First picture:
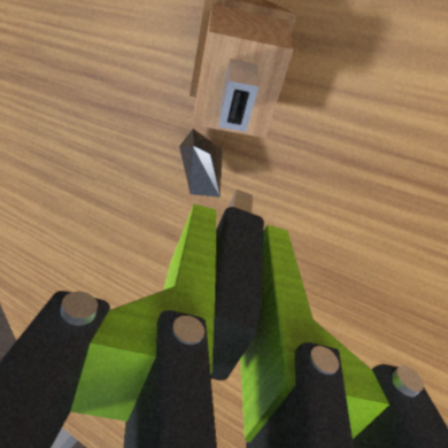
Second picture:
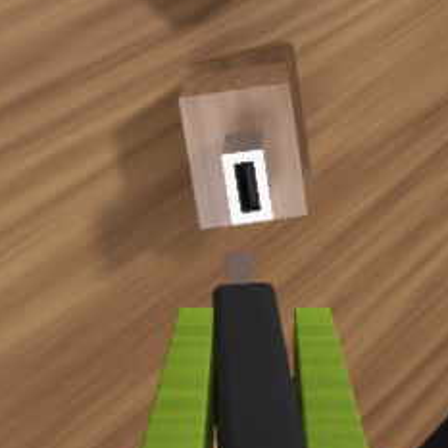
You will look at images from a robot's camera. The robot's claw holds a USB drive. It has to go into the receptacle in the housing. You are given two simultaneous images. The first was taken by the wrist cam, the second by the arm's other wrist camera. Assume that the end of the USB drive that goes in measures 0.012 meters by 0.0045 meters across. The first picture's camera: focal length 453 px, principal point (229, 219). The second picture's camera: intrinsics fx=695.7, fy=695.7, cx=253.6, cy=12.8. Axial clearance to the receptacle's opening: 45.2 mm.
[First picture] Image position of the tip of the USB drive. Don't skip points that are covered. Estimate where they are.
(236, 209)
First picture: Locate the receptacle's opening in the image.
(237, 107)
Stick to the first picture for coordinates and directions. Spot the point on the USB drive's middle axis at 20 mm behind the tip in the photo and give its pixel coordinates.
(229, 262)
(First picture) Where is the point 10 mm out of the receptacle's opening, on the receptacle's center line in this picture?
(237, 125)
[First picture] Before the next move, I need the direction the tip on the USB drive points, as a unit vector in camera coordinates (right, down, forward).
[0.08, -0.58, 0.81]
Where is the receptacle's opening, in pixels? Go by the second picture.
(247, 187)
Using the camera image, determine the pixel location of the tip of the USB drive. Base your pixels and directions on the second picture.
(237, 281)
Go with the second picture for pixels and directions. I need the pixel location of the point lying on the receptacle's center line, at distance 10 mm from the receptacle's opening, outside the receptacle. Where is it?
(246, 205)
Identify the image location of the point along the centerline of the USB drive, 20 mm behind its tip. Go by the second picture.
(248, 372)
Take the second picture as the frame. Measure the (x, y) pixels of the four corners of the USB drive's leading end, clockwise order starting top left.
(223, 250), (250, 249), (250, 311), (223, 312)
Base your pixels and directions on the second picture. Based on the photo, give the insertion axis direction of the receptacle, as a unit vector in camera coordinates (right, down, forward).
[0.02, -0.15, 0.99]
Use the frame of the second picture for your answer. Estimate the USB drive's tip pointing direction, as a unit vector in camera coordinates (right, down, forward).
[-0.10, -0.27, 0.96]
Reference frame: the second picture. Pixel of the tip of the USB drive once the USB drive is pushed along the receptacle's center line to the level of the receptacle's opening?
(245, 178)
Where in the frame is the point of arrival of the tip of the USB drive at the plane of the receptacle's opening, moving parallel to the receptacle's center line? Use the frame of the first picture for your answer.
(236, 113)
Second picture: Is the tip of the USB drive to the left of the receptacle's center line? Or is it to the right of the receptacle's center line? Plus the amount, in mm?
0.6 mm left
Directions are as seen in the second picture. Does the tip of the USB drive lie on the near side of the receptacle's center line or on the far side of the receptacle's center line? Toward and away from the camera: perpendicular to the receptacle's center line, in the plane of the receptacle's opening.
Near side
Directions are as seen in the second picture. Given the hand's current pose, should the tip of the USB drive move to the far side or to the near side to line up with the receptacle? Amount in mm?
2.1 mm to the far side
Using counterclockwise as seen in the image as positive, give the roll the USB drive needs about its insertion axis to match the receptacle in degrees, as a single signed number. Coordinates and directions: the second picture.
8
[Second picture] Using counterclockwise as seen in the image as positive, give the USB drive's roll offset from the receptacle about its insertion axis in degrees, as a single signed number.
-8
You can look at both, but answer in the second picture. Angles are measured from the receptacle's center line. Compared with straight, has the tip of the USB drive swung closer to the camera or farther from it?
closer
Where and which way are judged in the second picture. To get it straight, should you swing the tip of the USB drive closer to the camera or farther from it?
farther
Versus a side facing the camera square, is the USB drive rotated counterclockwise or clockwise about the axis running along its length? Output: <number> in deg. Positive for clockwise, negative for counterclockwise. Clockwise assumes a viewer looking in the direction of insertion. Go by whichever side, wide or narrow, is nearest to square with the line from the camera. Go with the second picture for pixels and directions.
6
